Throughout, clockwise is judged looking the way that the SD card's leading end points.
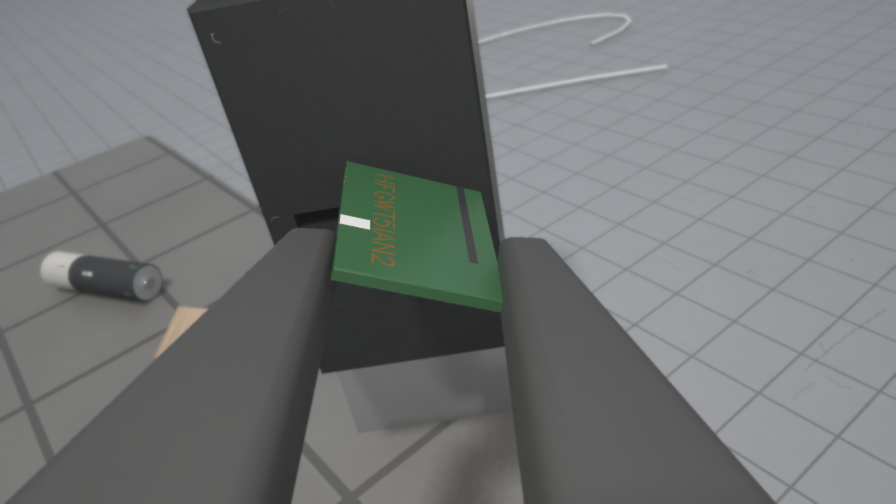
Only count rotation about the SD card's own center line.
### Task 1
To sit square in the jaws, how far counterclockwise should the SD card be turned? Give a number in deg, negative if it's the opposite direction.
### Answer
13
